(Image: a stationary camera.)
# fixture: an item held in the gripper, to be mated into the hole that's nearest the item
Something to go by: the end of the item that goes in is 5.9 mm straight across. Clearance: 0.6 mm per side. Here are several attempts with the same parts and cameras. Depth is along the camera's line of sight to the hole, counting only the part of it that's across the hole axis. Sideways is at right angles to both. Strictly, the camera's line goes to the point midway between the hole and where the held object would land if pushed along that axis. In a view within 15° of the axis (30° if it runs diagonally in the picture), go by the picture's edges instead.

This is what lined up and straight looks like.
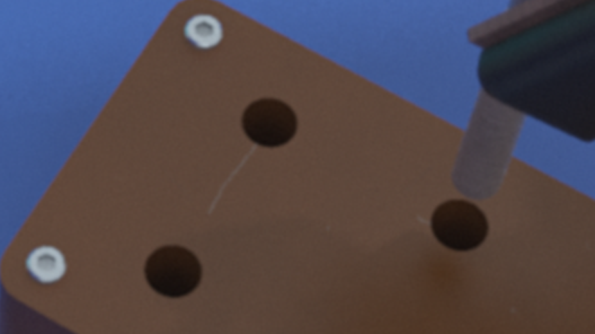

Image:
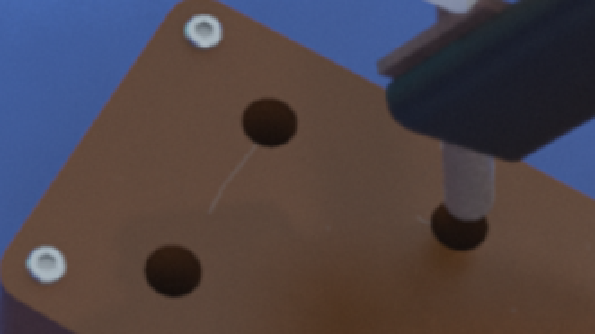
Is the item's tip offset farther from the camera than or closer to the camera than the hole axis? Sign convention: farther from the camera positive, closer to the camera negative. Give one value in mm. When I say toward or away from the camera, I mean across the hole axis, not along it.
0

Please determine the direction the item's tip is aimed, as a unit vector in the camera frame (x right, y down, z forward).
[0.19, 0.52, 0.84]

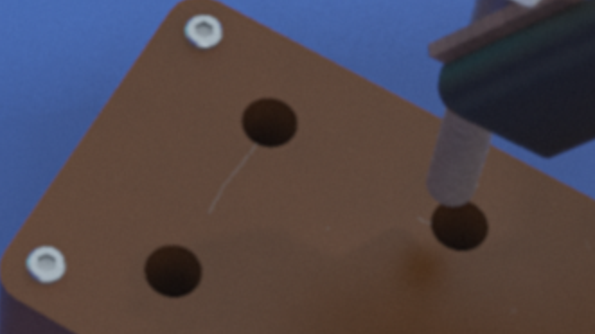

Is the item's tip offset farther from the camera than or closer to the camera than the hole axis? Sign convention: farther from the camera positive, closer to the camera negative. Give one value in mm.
-1

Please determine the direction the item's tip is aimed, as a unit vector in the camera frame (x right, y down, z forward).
[0.05, 0.50, 0.86]

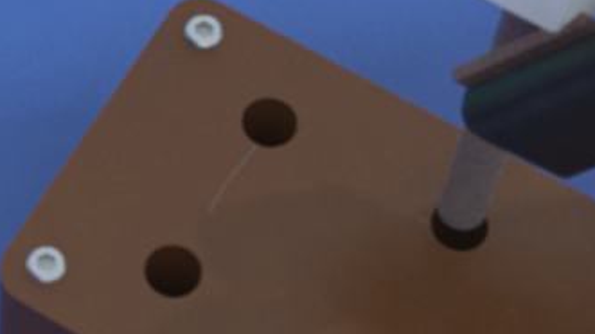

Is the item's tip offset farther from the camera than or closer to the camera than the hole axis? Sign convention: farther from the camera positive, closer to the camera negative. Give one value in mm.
+1

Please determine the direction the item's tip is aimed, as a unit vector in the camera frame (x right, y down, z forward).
[0.03, 0.51, 0.86]

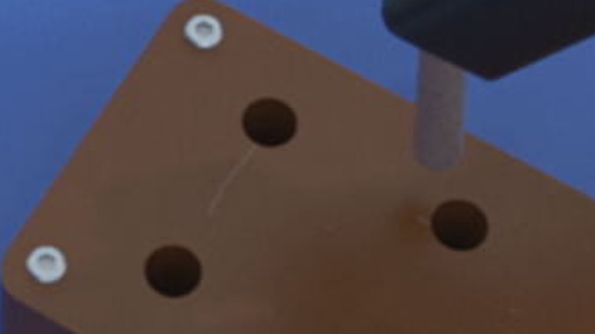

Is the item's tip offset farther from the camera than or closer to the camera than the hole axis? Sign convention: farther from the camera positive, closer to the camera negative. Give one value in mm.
+4

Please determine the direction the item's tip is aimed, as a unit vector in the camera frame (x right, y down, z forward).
[0.13, 0.54, 0.83]

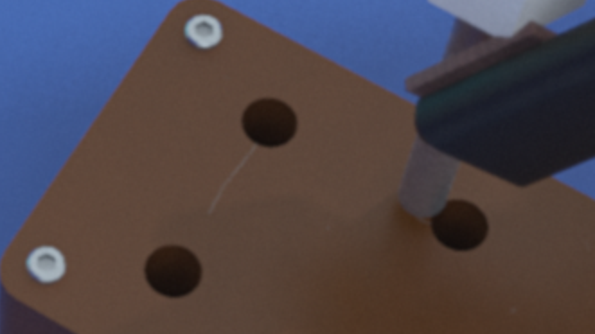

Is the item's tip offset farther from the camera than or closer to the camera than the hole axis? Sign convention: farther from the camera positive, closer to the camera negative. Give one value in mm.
+1

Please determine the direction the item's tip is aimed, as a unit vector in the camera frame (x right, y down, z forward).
[0.03, 0.48, 0.88]

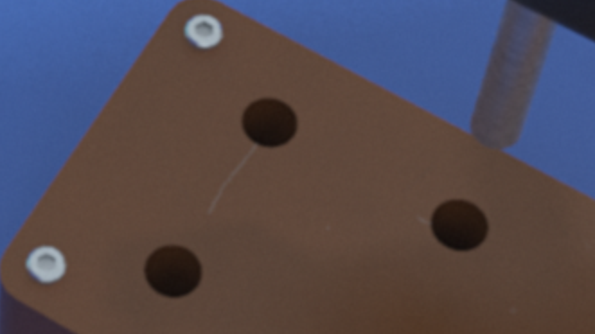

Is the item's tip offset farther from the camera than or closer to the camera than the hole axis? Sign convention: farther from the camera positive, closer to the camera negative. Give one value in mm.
0

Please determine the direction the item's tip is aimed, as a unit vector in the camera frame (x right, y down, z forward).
[0.03, 0.56, 0.83]
